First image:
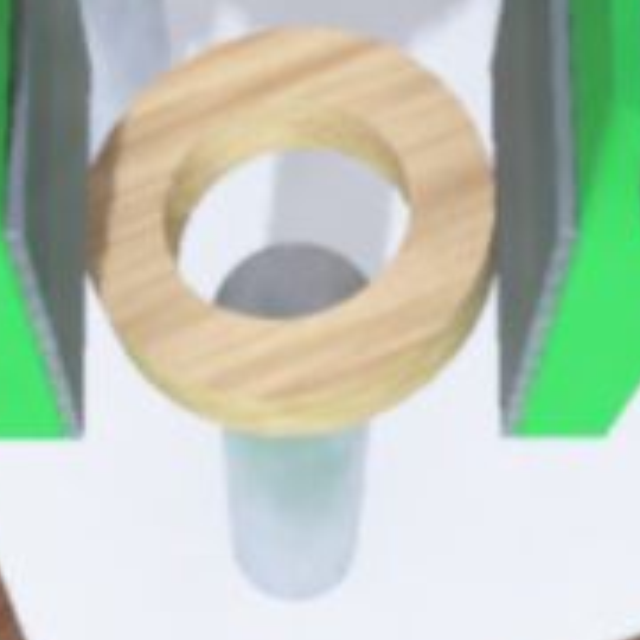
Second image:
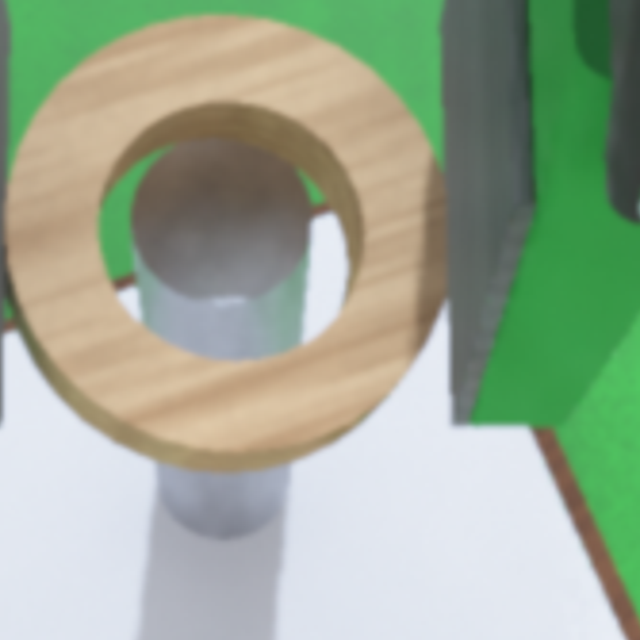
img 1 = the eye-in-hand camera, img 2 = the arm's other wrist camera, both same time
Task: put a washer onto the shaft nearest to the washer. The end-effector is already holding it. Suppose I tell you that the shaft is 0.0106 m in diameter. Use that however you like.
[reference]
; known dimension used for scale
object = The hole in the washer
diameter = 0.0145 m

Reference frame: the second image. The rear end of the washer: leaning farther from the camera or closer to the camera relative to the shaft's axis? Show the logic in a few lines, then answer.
If it were straight, the washer would be seen about 23° from end-on
It's seen about 19° from end-on
Its rear end leans 23 - 19 = 4° closer to the camera, so its leading end points farther from the camera
Final answer: closer
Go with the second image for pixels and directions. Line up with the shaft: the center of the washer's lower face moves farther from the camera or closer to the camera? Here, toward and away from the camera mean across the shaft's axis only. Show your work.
The second image: leading end at (219, 262), shaft at (221, 217)
The first image: leading end at (297, 253), shaft at (295, 321)
Let g be the gap along the axis, d the offset away from the second image's camera, and s the offset to the right in the second image
s ≈ -0.2 mm
In the second image it looks -2.5 mm out along the axis: 0.41 g + 0.91 d = -2.5
In the first image it looks 4.1 mm out along the axis: 0.37 g - 0.93 d - 0.01 s = 4.1
Solving: g = 2.0 mm, d = -3.6 mm
Final answer: farther
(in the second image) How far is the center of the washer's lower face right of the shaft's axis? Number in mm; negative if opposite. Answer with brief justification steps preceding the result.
Leading end at (219, 262), shaft at (221, 217)
Gap along the axis ≈ 2.0 mm
Pushed straight on, it lands at (219, 276)
Its miss has a component of 3.0 px left
Scale that way ≈ 17.48 px/mm
Offset = 3.0 / 17.48 = 0.2 mm
Final answer: -0.2
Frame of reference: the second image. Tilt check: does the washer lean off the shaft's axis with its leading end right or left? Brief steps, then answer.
Leading end at (219, 262)
10 mm back along its center line: (243, 202)
If it were straight, that would be at (218, 186)
The difference has a component of 25.0 px right
At about 19.27 px/mm, that's 25.0 / 19.27 = 1.3 mm
Its rear end leans asin(1.3 / 10) = 7° that way, so its leading end points left
Final answer: left
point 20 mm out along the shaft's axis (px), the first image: (295, 176)
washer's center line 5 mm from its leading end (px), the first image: (286, 212)
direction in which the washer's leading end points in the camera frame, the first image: [0.13, 0.31, 0.94]
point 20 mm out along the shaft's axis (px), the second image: (220, 48)
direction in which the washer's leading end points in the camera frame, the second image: [-0.13, 0.15, 0.98]
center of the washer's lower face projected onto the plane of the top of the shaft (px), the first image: (297, 267)
